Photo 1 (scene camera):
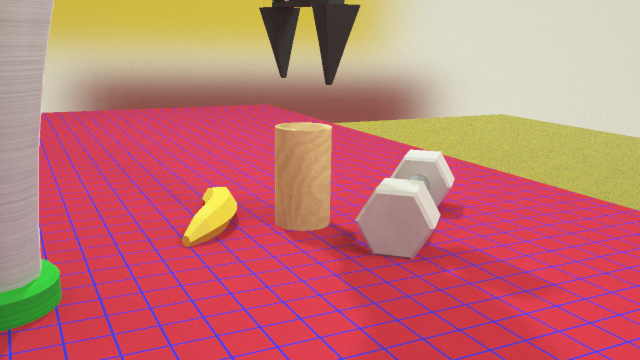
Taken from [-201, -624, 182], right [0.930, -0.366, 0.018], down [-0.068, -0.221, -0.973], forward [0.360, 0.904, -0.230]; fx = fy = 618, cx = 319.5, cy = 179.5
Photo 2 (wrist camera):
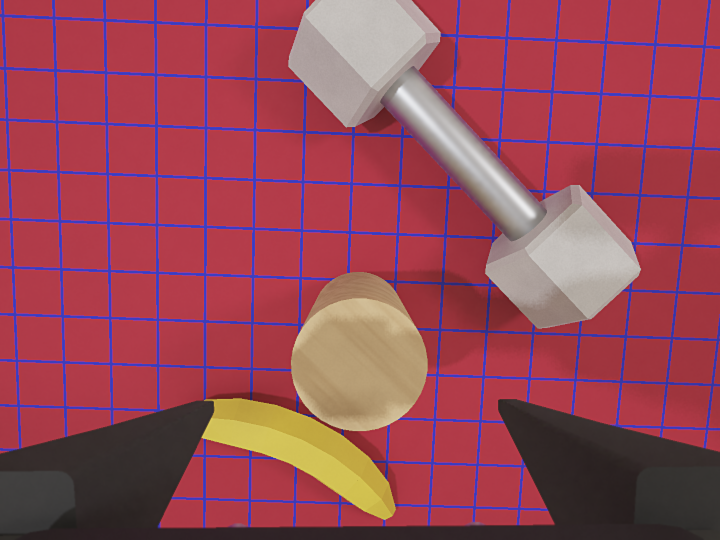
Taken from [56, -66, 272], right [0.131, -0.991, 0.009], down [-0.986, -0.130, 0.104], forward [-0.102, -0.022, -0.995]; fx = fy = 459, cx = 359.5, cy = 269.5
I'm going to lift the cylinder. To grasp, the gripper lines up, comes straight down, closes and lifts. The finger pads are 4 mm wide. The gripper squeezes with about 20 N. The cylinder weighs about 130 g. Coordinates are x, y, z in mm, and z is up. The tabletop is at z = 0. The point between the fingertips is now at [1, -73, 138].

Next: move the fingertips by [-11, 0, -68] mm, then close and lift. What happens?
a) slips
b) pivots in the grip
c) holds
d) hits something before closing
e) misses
c
